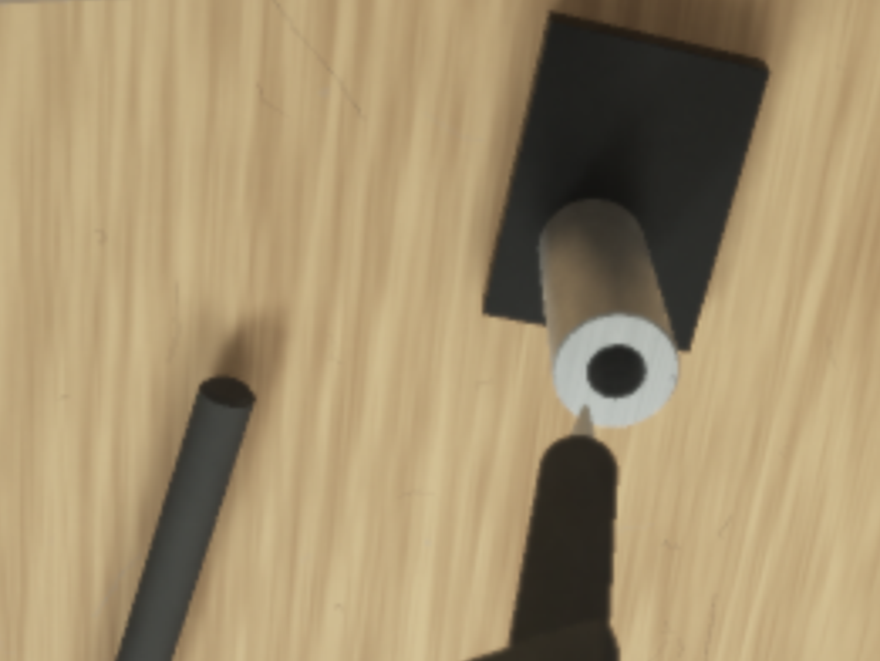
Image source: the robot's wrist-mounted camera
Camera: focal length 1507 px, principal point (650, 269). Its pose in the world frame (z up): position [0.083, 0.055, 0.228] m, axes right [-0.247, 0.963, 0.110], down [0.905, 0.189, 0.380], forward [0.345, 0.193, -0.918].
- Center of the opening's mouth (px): (616, 371)
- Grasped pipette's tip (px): (585, 409)
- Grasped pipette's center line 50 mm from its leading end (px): (563, 600)
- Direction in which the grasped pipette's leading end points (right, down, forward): [0.00, -0.27, 0.96]
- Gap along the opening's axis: 7 mm
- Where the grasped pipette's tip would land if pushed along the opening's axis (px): (581, 383)
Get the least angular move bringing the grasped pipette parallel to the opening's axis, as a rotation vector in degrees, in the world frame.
[-8, 5, 0]
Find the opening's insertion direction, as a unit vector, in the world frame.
[0.00, 0.00, -1.00]
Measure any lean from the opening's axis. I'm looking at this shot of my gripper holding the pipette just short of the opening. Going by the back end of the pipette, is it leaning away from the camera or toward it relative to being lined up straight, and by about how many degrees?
Toward the camera, 7°
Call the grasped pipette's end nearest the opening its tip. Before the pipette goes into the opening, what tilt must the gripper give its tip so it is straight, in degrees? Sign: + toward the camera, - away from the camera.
+7°
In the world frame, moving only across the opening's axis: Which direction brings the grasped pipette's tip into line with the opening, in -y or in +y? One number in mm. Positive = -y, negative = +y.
-4
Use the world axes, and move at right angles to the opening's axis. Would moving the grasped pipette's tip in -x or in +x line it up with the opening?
-x
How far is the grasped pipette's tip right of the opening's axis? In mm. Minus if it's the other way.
-5
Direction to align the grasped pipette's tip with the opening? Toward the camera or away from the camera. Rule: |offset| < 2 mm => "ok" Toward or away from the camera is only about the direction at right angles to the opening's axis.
ok
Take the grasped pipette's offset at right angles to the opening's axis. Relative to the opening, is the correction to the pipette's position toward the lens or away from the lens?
Toward the lens
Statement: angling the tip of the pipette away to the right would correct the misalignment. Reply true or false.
false
